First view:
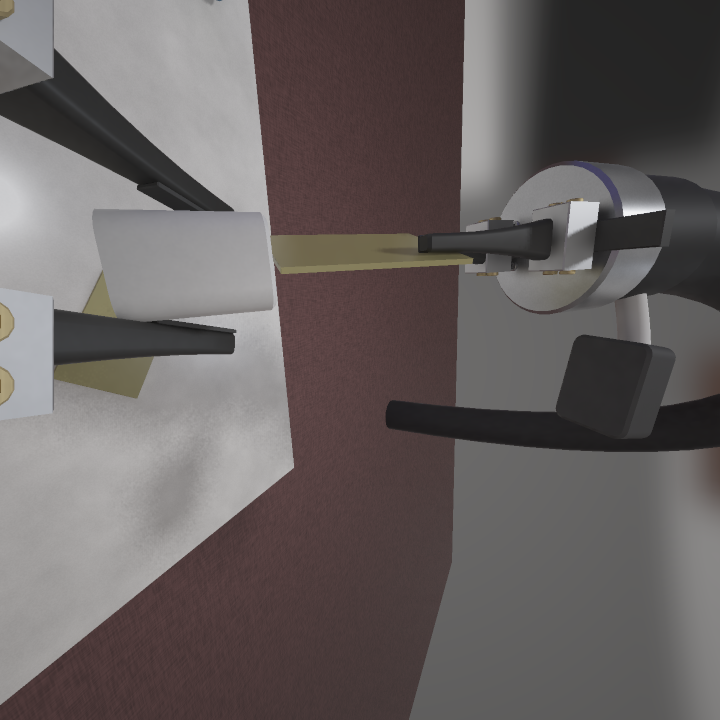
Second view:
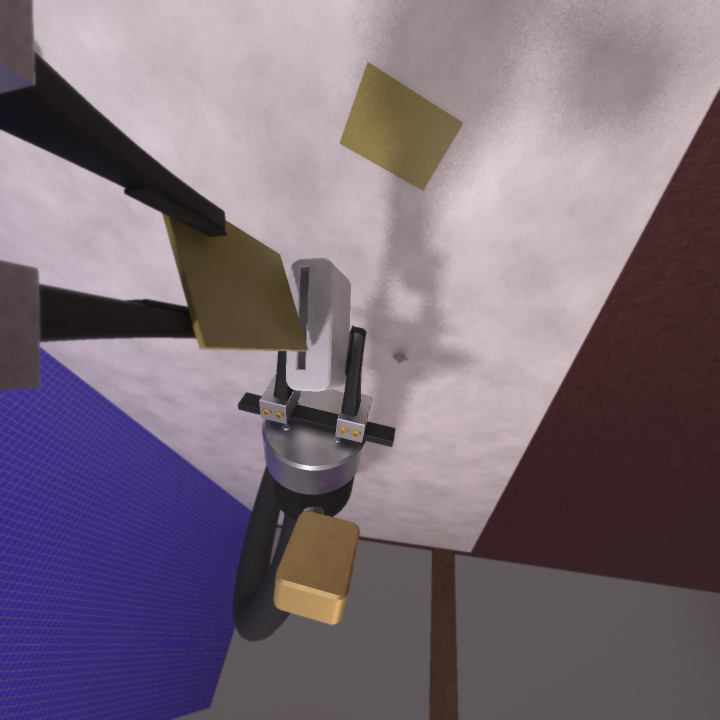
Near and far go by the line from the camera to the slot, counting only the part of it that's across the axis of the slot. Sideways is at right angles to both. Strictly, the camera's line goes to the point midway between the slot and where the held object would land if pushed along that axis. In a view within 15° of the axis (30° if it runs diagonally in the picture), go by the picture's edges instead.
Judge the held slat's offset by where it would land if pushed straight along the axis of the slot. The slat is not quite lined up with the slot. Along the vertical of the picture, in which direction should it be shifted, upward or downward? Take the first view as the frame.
Downward
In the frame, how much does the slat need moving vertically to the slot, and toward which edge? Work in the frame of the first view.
2.1 mm, toward the bottom edge
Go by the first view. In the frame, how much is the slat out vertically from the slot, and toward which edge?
2.1 mm, toward the top edge
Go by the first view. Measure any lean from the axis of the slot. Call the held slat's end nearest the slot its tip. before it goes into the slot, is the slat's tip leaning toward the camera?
no
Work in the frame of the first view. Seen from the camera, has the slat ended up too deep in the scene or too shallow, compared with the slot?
Too deep
